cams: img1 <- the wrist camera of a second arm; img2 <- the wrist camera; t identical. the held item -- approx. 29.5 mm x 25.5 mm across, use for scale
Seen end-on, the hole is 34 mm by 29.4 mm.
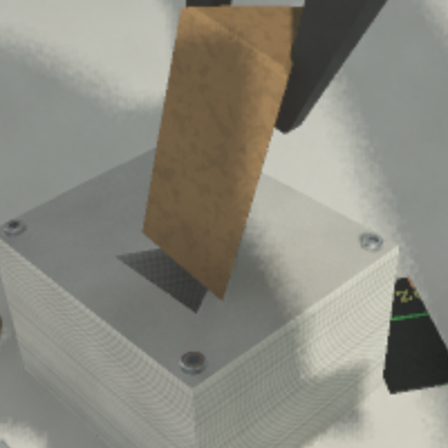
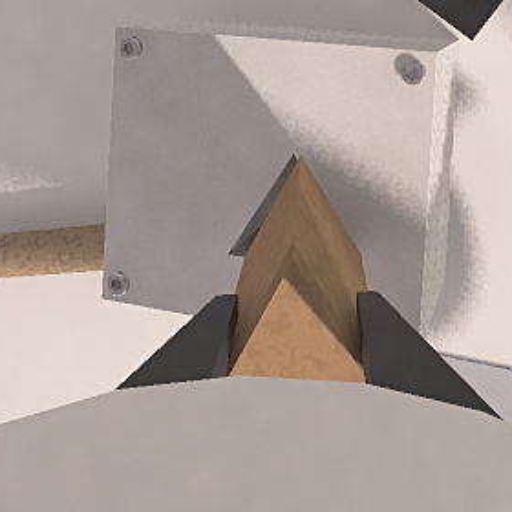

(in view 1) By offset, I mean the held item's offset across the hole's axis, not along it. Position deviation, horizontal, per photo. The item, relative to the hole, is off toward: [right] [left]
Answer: Right

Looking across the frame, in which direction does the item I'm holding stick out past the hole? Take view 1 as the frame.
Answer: To the right.

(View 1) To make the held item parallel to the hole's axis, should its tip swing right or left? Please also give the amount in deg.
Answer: right, 11.4°

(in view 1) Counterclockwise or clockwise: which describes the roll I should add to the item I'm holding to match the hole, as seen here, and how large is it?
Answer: Clockwise, 4.5°.

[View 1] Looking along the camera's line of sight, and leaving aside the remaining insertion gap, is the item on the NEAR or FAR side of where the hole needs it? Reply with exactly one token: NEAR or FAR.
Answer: NEAR

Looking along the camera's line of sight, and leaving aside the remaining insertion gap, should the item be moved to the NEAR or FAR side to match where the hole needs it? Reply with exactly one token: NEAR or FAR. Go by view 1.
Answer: FAR

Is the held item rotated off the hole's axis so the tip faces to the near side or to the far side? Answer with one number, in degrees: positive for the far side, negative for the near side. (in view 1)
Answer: 11.9

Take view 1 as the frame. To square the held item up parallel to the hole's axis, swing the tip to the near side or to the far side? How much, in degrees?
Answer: near side, 11.9°

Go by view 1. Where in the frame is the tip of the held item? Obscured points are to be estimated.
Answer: [203, 253]

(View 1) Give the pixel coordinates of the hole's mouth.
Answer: [181, 267]

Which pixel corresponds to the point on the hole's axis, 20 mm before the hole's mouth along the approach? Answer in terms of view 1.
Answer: [176, 205]

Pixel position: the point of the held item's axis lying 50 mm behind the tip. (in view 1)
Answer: [239, 107]

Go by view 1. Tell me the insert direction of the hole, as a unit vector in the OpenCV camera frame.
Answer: [0.03, 0.75, 0.66]

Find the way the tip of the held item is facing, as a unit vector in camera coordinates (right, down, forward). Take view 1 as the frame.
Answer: [-0.18, 0.60, 0.78]

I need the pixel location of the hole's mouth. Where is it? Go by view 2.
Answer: [289, 227]

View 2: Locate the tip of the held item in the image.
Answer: [302, 220]

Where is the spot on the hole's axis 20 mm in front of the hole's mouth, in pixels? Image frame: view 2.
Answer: [263, 252]

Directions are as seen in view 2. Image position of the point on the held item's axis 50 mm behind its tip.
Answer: [298, 296]

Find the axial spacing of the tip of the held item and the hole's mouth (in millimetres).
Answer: 4.9 mm

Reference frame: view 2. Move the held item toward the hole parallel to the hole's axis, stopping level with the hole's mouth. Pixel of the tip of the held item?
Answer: [307, 215]

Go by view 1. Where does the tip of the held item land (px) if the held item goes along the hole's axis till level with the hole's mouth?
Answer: [204, 268]

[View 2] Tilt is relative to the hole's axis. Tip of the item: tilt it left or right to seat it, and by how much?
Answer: Right by 16.4°

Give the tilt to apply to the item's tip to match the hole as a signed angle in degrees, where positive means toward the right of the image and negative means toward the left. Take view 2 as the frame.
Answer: +16.4°
